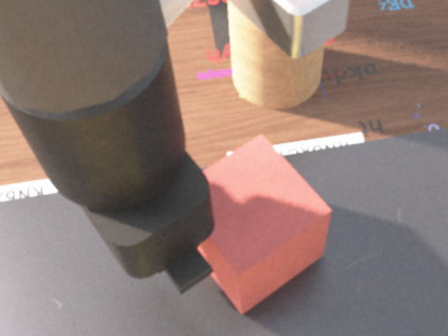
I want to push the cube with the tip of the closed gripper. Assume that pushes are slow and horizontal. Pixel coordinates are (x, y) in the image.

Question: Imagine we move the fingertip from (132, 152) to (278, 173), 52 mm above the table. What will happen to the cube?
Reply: It slides, and turns clockwise by about 35° (seen from above).
